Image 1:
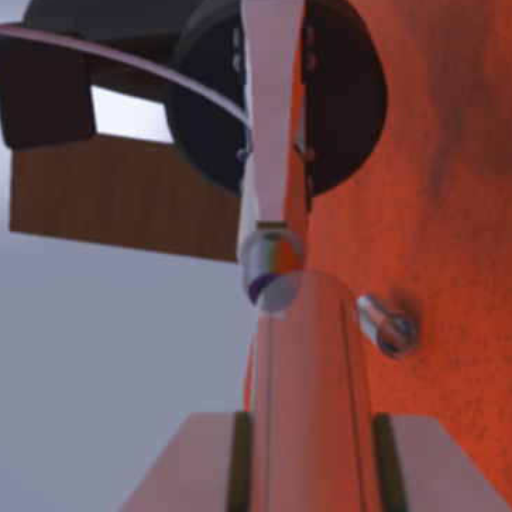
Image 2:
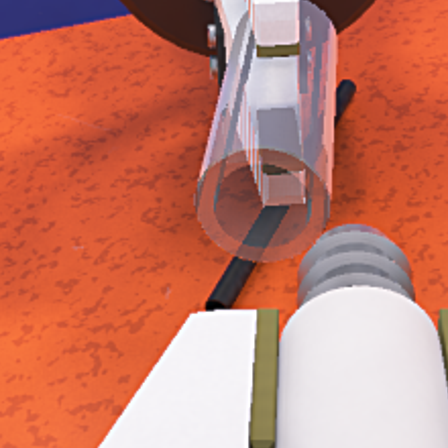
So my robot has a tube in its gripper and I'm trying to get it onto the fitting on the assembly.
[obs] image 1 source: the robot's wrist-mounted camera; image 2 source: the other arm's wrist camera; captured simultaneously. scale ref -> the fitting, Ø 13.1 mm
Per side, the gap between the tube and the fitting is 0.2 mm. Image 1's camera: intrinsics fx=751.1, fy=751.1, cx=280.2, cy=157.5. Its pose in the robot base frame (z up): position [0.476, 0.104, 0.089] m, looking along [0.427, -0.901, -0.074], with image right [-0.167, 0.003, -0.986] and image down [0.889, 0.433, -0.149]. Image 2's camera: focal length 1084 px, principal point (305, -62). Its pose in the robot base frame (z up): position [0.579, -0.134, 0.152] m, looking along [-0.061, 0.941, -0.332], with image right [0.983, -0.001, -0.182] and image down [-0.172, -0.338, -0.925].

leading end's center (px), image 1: (307, 310)
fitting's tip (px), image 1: (271, 292)
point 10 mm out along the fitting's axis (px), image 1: (271, 322)
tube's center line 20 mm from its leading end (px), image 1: (310, 392)
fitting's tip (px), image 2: (353, 261)
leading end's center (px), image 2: (262, 206)
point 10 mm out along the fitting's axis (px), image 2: (350, 211)
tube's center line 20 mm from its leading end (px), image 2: (273, 131)
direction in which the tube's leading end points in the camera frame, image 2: [-0.04, 0.34, -0.94]
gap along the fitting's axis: 21.4 mm
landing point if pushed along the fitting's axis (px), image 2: (255, 310)
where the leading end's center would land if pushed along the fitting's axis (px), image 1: (304, 247)
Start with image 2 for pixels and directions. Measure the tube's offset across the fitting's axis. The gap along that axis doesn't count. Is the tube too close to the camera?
No.
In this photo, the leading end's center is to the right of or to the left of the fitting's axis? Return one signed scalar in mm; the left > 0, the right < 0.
11.4
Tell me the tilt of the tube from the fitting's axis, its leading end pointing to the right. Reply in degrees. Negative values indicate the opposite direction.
-2.6
